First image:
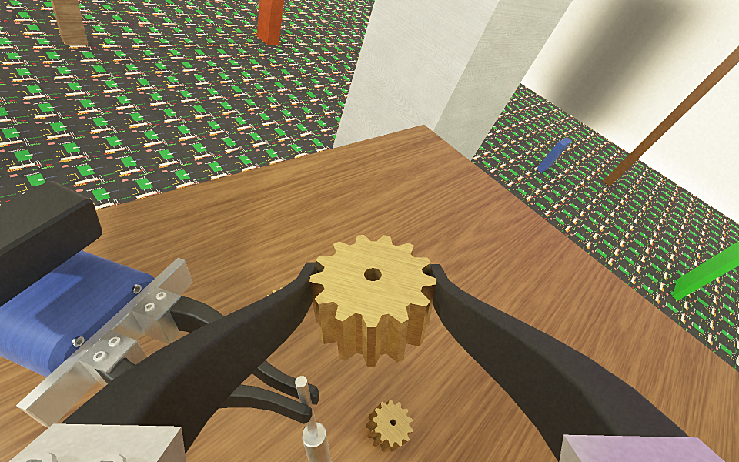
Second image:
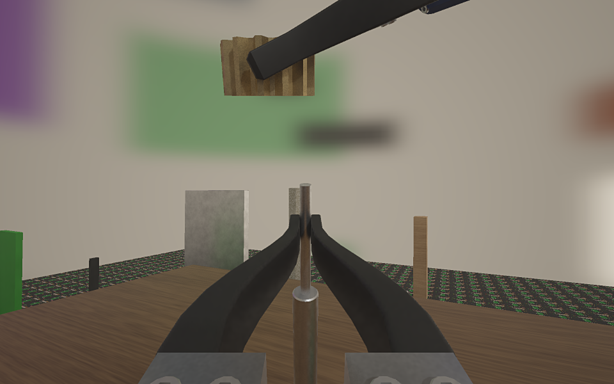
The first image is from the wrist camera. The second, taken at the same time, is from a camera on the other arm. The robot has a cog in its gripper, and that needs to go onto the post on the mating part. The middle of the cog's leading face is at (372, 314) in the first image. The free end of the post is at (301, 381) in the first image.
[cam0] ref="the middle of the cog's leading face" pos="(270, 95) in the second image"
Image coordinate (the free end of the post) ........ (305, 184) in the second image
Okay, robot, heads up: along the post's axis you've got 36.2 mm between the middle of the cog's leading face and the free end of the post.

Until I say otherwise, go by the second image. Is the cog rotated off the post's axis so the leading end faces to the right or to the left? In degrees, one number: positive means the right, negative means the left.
0.0

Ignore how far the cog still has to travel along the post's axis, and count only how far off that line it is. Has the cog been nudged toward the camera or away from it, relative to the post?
Away from it

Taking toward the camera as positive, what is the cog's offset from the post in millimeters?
-27.2 mm
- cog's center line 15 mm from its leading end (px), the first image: (372, 288)
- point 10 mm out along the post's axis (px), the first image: (298, 369)
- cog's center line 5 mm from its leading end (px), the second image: (269, 84)
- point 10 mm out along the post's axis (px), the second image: (305, 161)
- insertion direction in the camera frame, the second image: [0.00, 0.95, 0.31]
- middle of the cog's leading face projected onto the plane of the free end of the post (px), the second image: (272, 170)
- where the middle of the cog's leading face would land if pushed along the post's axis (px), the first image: (371, 365)

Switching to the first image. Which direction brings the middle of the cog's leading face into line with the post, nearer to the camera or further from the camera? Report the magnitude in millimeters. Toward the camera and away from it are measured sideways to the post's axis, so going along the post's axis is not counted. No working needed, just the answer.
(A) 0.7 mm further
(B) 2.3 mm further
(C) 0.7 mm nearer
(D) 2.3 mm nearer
D

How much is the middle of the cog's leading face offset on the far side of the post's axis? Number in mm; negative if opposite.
2.3
